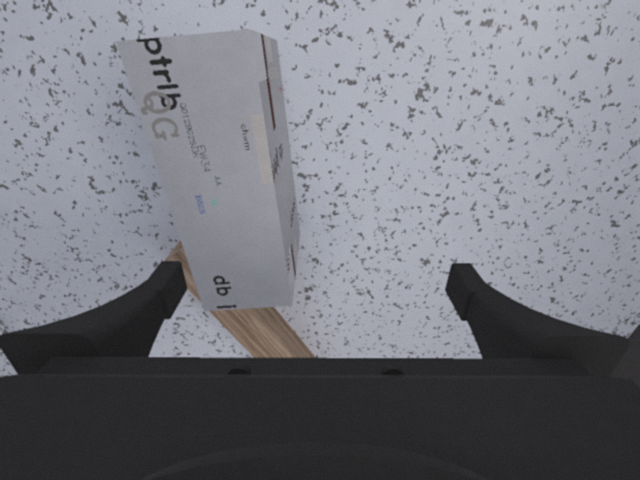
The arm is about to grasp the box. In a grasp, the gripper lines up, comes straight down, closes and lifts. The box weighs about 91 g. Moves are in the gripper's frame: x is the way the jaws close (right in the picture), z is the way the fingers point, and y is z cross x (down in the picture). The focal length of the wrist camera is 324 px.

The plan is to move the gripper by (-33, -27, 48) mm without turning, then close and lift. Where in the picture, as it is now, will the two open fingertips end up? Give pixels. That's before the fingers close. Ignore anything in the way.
(139, 168) and (353, 170)

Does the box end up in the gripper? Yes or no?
Yes

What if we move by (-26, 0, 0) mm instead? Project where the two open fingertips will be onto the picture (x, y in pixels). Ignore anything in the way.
(115, 274) and (378, 276)

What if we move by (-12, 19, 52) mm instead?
(203, 248) and (385, 249)

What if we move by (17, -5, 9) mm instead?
(233, 252) and (483, 254)

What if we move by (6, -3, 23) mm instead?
(217, 239) and (444, 241)

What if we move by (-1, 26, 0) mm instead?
(195, 326) and (433, 327)

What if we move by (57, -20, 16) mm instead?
(334, 211) and (586, 213)

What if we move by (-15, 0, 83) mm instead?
(209, 194) and (375, 196)

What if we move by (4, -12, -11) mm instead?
(178, 264) and (477, 266)
